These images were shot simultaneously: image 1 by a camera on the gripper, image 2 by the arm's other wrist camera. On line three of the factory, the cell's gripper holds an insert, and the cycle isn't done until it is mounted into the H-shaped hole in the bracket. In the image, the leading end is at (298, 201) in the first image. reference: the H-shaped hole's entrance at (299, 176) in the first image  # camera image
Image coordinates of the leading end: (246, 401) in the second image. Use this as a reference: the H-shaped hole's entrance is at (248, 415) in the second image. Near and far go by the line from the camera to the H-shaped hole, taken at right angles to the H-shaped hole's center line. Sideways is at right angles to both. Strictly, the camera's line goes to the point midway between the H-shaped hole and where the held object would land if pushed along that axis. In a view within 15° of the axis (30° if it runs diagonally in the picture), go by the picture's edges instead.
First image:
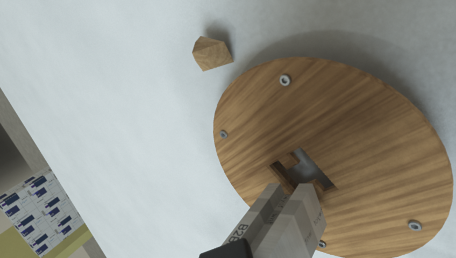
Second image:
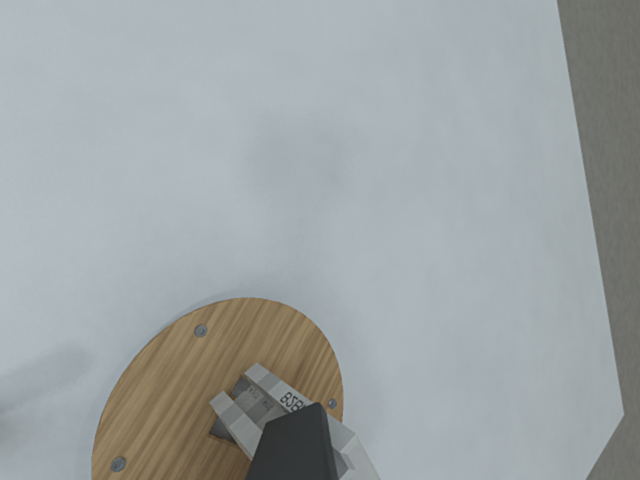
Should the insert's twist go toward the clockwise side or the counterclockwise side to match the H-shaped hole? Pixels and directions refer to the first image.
counterclockwise
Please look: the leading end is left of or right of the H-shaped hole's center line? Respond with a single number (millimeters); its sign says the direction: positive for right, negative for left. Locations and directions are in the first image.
5
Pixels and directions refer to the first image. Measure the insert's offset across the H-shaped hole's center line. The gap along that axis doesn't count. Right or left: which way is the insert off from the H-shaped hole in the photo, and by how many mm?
Right, 5 mm
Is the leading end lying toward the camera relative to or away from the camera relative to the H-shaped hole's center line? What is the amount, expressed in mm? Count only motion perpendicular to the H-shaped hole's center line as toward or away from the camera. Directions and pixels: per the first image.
8 mm away
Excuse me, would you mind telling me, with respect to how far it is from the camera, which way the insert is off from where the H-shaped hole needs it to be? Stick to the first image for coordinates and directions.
Too far from the camera
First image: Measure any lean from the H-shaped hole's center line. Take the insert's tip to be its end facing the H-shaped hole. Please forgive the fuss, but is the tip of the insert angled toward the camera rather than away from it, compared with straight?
No
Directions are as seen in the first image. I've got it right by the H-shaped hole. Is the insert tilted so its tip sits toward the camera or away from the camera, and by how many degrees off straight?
Tip away from the camera, 4°
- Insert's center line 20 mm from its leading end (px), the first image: (279, 231)
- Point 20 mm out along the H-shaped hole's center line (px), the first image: (280, 205)
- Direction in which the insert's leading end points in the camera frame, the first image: [0.55, -0.46, 0.70]
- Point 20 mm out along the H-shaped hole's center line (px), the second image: (271, 434)
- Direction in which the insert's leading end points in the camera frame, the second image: [-0.55, -0.03, 0.83]
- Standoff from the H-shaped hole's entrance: 6 mm
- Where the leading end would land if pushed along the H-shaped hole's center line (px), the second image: (239, 396)
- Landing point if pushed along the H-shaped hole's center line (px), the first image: (303, 192)
